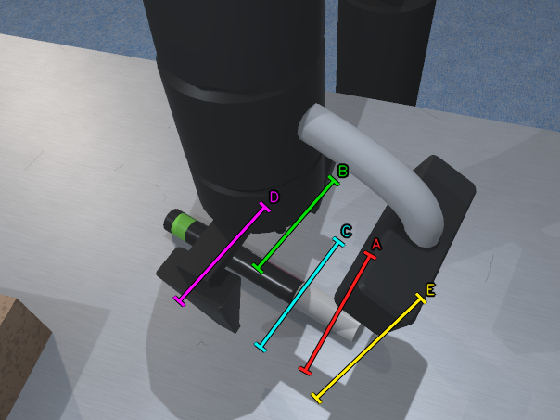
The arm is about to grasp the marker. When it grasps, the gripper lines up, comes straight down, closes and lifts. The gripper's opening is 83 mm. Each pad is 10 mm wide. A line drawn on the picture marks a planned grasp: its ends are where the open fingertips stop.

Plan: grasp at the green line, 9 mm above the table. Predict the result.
A finger hits the marker on the way in.
